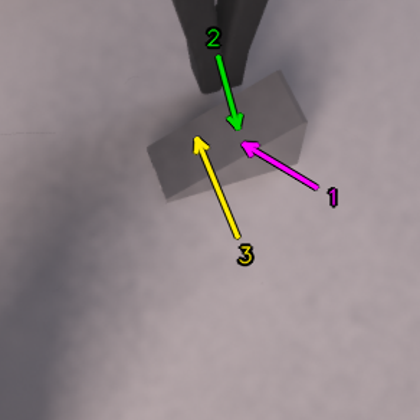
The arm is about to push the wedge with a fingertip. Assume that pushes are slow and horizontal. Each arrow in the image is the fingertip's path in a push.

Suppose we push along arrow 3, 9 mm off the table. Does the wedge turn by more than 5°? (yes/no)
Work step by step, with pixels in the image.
The push goes from (237, 236) to (197, 139).
In the image, it goes mostly up.
The center of mass is at (240, 138).
The push's line passes left of the center of mass.
Pushing up, left of the center of mass, turns it clockwise.
Answer: yes
